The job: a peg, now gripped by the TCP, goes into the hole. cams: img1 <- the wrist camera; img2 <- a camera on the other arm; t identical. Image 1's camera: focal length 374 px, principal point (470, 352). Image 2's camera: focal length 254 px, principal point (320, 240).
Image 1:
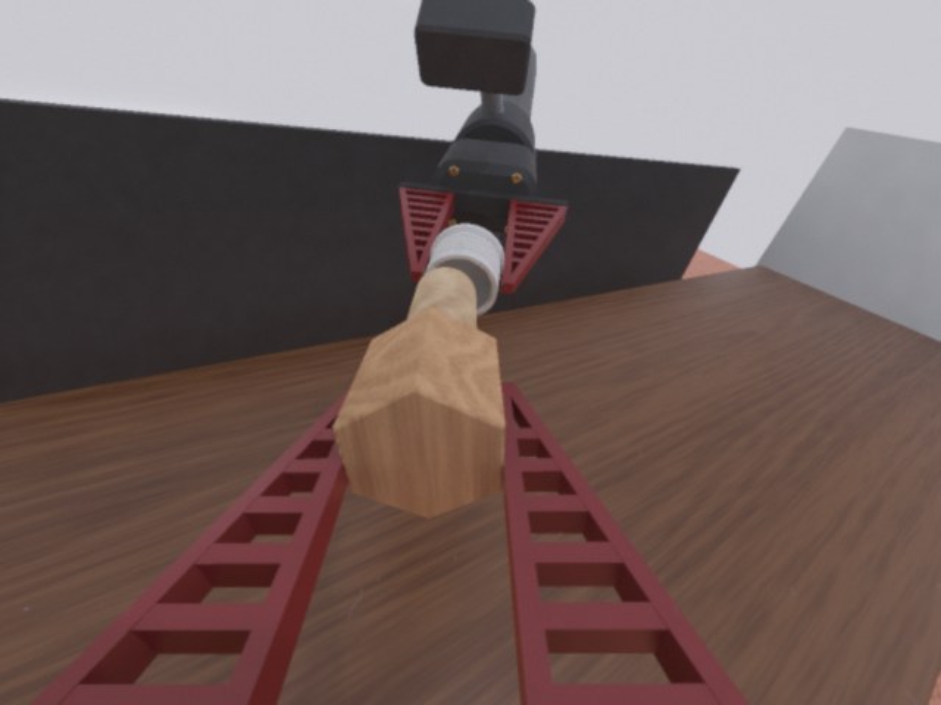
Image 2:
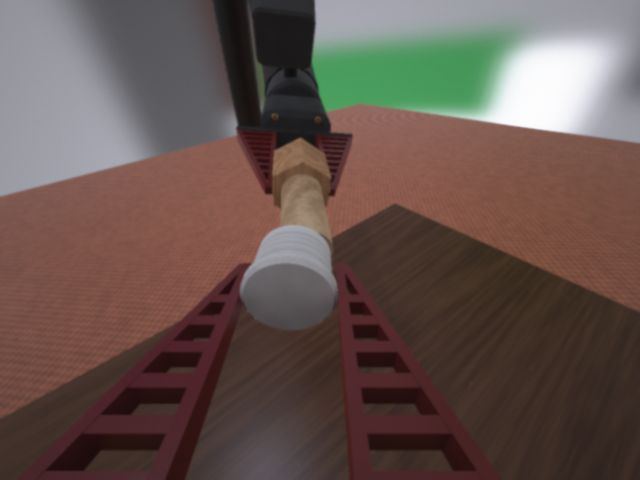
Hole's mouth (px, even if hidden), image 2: (294, 256)
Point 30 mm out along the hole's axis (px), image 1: (447, 338)
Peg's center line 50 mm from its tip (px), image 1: (435, 373)
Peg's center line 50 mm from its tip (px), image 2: (301, 189)
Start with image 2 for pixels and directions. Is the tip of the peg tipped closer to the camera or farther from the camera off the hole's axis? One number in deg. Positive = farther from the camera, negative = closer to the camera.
9.7
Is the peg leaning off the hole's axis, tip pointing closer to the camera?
No
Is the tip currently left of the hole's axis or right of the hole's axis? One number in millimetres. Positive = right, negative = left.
4.6
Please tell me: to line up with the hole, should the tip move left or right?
Left
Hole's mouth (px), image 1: (460, 288)
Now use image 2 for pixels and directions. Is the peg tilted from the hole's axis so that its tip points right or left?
Right
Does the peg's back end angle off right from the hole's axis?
No
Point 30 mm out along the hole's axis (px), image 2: (300, 221)
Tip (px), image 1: (446, 296)
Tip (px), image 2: (306, 252)
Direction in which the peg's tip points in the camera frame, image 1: [0.00, -0.53, 0.85]
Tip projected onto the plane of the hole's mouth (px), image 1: (448, 289)
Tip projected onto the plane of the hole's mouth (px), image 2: (306, 258)
